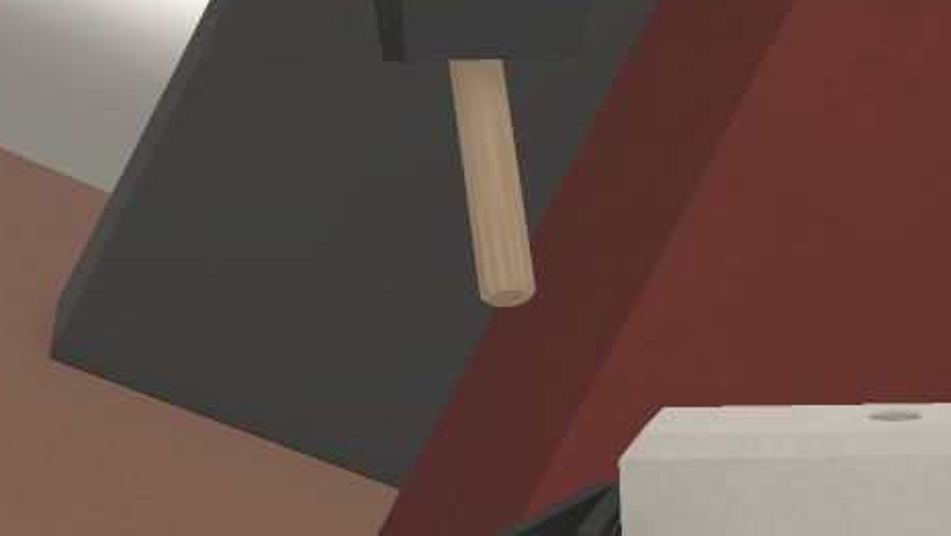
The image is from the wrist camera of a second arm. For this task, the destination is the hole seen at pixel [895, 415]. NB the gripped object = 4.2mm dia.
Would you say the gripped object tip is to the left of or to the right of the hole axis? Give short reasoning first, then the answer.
Tip at (508, 298), hole at (895, 415)
Gap along the axis ≈ 12.0 mm
Pushed straight in, it lands at (515, 451)
Its miss has a component of 380.5 px to the left
Scale that way ≈ 12.41 px/mm
Offset = 380.5 / 12.41 = 30.7 mm
So: left

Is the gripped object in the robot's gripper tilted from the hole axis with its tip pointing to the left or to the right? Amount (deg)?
right, 8°

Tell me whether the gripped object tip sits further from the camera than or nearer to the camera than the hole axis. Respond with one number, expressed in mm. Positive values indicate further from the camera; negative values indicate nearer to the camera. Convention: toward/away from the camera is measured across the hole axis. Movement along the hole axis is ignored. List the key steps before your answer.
Tip at (508, 298), hole at (895, 415)
Gap along the axis ≈ 12.0 mm
Pushed straight in, it lands at (515, 451)
Its miss has a component of 20.9 px nearer to the camera
Scale that way ≈ 2.48 px/mm
Offset = 20.9 / 2.48 = 8.4 mm
So: -8.4

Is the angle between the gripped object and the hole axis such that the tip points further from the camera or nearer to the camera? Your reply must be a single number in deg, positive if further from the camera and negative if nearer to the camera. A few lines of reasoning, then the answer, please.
If it were straight, the gripped object would be seen about 83° from end-on
It's seen about 113° from end-on
Its tail end leans 113 - 83 = 30° further from the camera, so its tip points nearer to the camera
So: -30

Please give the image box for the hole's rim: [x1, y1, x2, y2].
[869, 410, 921, 420]

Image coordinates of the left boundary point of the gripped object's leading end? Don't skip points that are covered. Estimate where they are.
(487, 302)

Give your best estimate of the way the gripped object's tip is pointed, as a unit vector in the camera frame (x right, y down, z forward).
[0.21, 0.91, -0.37]

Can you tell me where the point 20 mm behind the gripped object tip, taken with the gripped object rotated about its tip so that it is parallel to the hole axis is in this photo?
(497, 37)
